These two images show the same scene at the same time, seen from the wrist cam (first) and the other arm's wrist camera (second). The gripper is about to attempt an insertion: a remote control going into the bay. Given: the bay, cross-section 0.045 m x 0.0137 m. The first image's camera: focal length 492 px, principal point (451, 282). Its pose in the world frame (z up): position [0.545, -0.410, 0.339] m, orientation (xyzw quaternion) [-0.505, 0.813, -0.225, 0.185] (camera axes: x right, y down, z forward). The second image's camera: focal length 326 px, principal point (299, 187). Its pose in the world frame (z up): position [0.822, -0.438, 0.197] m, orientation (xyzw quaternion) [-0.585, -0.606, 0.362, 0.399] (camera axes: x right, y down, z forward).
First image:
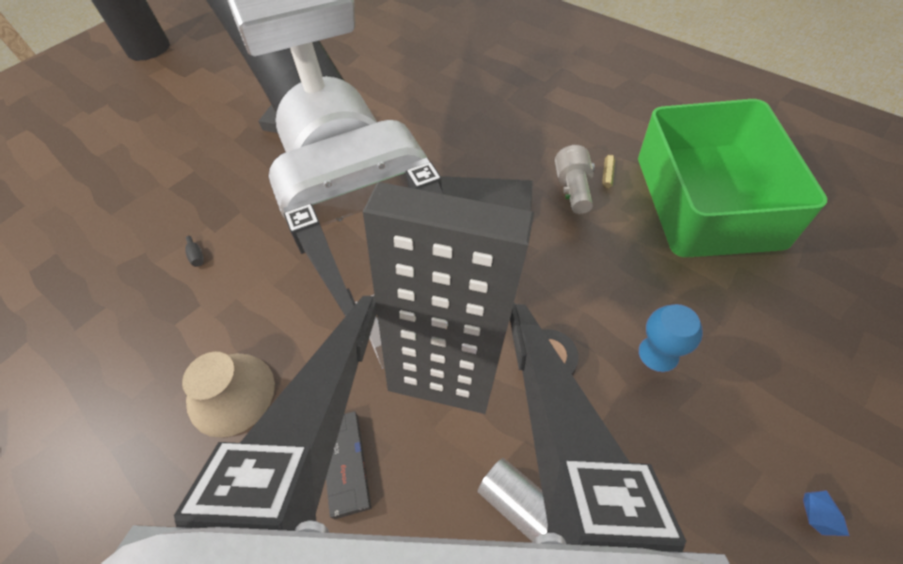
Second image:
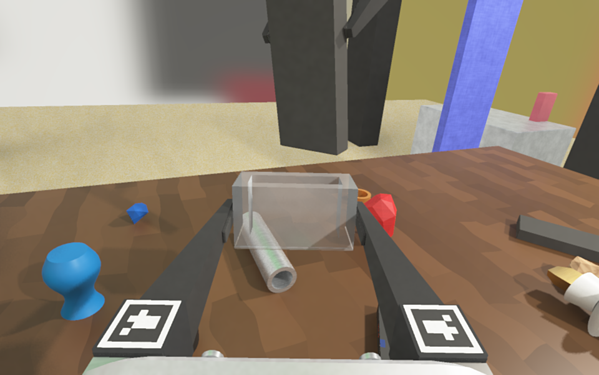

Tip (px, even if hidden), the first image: (439, 390)
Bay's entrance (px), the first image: (419, 301)
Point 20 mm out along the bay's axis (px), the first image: (417, 282)
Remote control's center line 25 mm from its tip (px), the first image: (440, 363)
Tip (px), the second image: (312, 147)
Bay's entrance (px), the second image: (295, 179)
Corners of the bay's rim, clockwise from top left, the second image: (251, 174), (339, 176), (342, 184), (247, 182)
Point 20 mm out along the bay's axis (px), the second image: (296, 139)
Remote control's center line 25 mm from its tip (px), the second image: (310, 107)
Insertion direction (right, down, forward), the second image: [-0.02, 0.95, 0.30]
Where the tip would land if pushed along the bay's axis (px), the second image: (312, 159)
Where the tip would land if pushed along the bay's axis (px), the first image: (439, 395)
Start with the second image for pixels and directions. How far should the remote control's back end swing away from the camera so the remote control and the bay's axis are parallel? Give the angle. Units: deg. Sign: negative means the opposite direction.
8
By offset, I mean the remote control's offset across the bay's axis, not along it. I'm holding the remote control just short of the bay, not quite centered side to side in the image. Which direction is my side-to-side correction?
Leftward.
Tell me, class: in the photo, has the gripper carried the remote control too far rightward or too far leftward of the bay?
It has carried it too far rightward.
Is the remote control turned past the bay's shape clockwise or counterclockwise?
clockwise
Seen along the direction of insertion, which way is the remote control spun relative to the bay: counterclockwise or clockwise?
It's spun clockwise.
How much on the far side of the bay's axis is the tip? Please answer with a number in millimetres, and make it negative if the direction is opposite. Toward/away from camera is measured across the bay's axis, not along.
47.1
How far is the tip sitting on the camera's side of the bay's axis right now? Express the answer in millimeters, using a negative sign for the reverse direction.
-47.1
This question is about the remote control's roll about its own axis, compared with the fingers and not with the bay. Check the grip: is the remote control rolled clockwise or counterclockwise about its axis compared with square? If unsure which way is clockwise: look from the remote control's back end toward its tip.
Clockwise
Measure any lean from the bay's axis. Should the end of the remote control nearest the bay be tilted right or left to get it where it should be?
left
